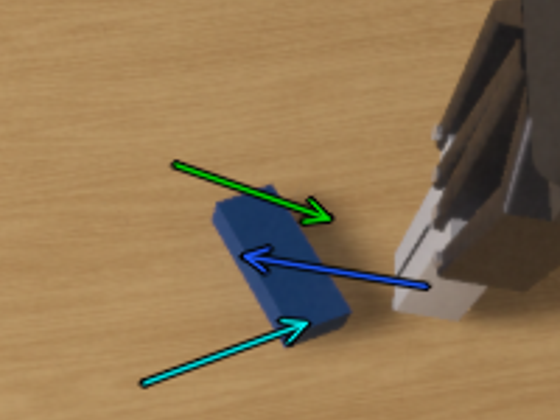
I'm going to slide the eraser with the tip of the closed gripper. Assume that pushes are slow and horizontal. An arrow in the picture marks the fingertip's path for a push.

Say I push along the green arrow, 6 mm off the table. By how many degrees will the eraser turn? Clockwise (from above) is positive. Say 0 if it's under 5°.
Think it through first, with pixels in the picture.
The push goes from [175, 164] to [328, 218].
In the picture, it goes mostly right.
The center of mass is at [278, 264].
The push's line passes above the center of mass.
Pushing right, above the center of mass, turns it clockwise.
Answer: 47
